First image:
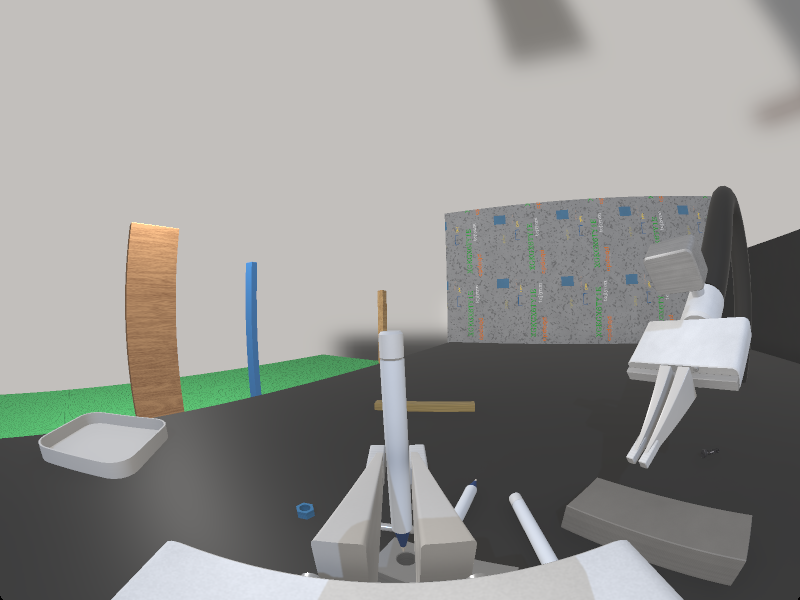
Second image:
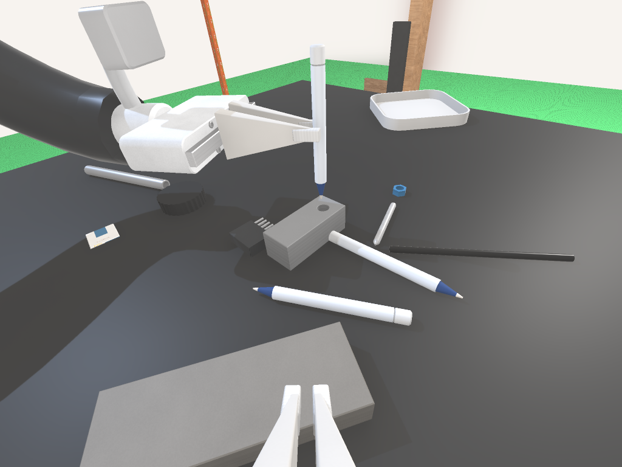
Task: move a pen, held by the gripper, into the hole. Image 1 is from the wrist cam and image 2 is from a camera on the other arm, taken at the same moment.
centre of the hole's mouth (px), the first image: (406, 558)
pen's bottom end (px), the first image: (403, 550)
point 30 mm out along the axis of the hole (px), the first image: (406, 519)
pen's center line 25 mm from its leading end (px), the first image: (401, 516)
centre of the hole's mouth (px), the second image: (323, 207)
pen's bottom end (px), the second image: (321, 198)
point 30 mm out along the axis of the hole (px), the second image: (321, 177)
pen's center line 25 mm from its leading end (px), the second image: (320, 172)
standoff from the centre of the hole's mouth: 8.1 mm
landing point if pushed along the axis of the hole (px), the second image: (321, 206)
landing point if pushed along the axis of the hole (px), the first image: (403, 560)
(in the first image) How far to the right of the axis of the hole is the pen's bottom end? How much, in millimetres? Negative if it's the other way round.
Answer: -1.6
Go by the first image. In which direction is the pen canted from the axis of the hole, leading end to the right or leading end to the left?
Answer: right
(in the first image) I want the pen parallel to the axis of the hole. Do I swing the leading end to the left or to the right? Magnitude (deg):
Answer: 2 degrees left
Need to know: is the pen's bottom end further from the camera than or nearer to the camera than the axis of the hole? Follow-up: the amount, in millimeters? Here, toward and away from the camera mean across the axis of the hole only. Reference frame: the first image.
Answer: 1.7 mm nearer
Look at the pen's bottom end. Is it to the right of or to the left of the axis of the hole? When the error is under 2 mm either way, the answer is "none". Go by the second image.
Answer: none
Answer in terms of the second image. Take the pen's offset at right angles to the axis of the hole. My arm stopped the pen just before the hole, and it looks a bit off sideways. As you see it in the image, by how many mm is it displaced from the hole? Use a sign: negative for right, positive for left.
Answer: +1.3 mm
